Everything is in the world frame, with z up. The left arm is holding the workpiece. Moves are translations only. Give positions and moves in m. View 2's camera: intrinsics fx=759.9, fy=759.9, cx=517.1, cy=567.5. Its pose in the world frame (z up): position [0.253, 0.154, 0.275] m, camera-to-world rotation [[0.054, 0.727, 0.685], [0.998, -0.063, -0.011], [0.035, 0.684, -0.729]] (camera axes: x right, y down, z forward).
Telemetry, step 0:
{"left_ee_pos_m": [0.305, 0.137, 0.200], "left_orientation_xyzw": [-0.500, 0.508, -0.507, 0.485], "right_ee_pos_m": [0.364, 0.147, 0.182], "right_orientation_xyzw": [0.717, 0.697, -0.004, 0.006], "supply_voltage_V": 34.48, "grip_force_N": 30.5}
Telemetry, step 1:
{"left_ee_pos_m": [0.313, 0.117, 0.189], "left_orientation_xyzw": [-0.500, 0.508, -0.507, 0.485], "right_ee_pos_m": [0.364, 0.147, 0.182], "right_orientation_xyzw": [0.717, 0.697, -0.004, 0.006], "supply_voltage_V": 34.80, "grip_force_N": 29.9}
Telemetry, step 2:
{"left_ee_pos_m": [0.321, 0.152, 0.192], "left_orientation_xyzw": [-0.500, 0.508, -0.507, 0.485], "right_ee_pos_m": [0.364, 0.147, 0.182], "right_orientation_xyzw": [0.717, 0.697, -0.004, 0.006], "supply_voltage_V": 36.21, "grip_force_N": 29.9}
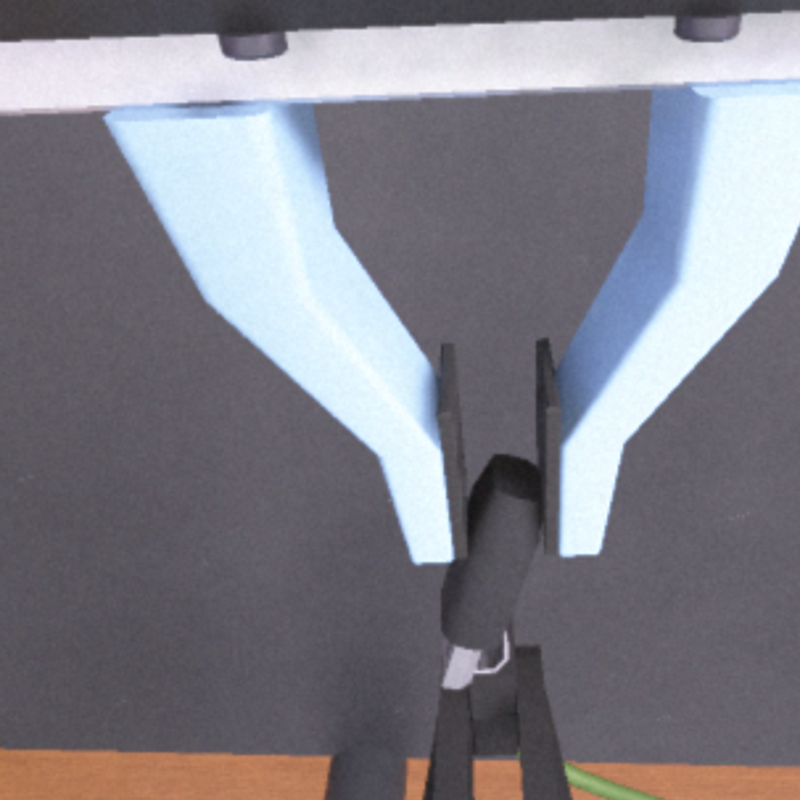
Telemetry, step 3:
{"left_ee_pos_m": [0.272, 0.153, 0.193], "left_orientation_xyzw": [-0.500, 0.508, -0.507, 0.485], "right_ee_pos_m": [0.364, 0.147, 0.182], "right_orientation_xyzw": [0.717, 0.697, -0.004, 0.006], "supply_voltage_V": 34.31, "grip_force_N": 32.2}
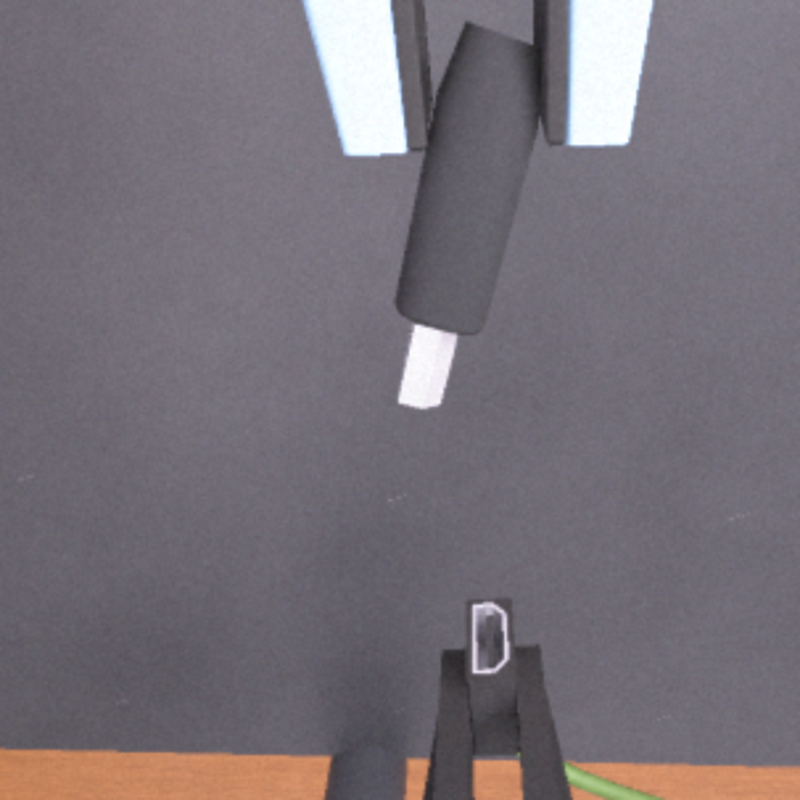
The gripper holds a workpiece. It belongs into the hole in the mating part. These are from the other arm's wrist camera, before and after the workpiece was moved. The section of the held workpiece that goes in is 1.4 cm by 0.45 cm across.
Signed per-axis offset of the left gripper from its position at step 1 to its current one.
[-0.041, 0.036, 0.004]
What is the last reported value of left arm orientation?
[-0.500, 0.508, -0.507, 0.485]
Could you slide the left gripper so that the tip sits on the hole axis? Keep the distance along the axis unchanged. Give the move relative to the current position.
[0.000, 0.005, -0.008]
